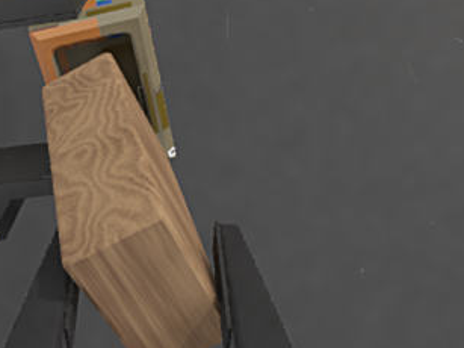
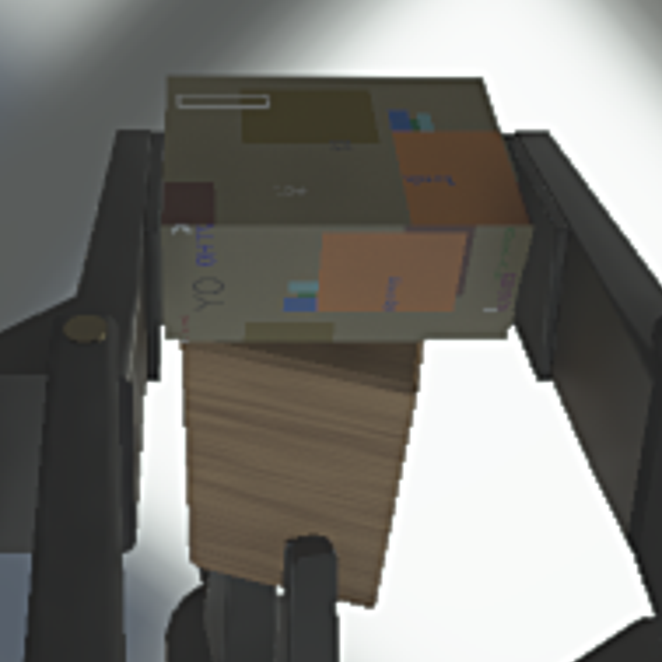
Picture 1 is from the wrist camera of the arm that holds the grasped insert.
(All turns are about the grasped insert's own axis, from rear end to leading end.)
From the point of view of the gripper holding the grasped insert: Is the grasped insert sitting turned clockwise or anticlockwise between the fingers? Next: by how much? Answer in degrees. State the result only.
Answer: 26° anticlockwise

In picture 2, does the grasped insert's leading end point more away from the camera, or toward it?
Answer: Toward

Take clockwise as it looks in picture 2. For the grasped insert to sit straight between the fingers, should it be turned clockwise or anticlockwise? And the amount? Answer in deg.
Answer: 26° anticlockwise
